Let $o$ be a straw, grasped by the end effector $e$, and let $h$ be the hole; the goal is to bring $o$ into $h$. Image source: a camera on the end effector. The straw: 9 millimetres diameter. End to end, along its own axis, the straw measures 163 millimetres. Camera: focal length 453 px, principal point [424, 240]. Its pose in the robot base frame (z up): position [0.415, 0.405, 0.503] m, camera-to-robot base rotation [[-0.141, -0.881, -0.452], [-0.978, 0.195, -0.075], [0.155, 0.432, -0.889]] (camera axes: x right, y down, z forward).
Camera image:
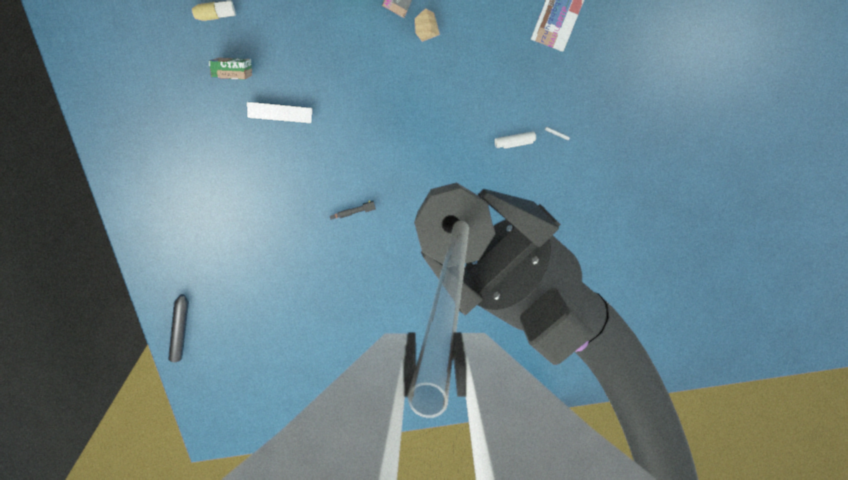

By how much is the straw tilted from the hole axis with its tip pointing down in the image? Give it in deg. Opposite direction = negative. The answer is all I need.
-5
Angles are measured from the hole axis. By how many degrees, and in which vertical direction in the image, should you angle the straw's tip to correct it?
5° down
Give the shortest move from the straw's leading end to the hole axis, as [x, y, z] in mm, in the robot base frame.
[3.0, 5.2, -1.6]
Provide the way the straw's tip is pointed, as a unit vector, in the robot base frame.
[-0.22, -0.24, -0.94]
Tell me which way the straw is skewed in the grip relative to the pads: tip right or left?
right
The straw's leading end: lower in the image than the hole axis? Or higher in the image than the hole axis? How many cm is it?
lower, 0.24 cm
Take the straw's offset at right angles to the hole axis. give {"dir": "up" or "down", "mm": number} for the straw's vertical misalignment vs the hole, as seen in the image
{"dir": "down", "mm": 2.4}
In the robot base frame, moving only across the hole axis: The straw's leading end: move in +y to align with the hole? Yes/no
yes
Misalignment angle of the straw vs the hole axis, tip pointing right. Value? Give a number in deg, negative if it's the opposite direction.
6
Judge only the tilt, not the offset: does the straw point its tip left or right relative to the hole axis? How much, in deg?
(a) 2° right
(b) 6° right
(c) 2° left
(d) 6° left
b
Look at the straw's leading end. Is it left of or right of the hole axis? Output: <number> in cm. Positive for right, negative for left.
0.57
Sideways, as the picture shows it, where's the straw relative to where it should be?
Too far right
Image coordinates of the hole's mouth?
[450, 224]
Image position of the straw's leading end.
[461, 228]
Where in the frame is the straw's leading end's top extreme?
[461, 220]
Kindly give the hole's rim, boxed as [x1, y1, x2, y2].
[441, 214, 460, 233]
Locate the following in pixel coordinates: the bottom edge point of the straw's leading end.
[460, 236]
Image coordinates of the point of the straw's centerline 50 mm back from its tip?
[456, 254]
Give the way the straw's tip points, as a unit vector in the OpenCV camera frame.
[0.12, -0.26, 0.96]
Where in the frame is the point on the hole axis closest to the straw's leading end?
[450, 224]
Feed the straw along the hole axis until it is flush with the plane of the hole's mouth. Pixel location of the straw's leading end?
[460, 228]
